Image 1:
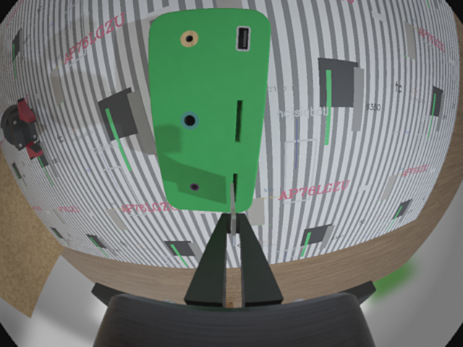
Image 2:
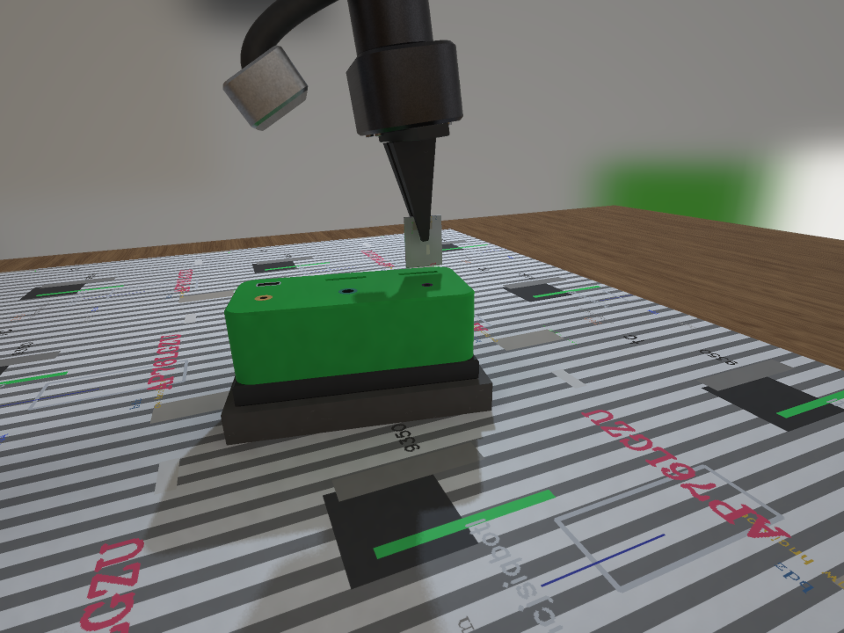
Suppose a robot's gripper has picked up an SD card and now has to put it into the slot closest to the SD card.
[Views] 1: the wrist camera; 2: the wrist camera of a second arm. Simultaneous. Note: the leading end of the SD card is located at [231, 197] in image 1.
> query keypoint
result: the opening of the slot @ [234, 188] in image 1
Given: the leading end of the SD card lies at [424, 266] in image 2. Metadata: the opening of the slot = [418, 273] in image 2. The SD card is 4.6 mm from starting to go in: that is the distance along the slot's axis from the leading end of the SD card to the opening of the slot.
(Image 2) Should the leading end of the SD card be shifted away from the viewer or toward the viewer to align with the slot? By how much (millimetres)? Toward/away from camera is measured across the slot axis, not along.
away, 1 mm
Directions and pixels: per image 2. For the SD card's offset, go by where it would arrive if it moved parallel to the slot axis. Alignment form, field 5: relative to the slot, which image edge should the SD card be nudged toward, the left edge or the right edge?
Left edge
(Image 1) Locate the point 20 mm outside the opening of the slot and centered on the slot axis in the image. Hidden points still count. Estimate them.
[234, 208]
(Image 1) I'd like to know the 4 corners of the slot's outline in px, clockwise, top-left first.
[233, 173], [237, 173], [235, 202], [231, 202]
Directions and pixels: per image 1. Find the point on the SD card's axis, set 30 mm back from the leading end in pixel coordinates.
[233, 231]
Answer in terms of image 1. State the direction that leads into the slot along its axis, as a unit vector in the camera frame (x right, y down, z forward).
[0.01, -0.53, 0.85]
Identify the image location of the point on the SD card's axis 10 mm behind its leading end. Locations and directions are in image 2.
[423, 251]
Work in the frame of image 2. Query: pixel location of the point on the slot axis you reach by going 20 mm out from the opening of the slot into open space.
[417, 242]
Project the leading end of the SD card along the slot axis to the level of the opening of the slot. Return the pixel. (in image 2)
[424, 273]
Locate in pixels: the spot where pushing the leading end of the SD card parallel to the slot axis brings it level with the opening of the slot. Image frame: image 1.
[231, 192]
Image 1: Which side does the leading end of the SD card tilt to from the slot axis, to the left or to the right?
left
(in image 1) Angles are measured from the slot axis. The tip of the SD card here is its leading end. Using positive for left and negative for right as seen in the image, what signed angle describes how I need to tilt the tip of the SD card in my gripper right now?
-3°
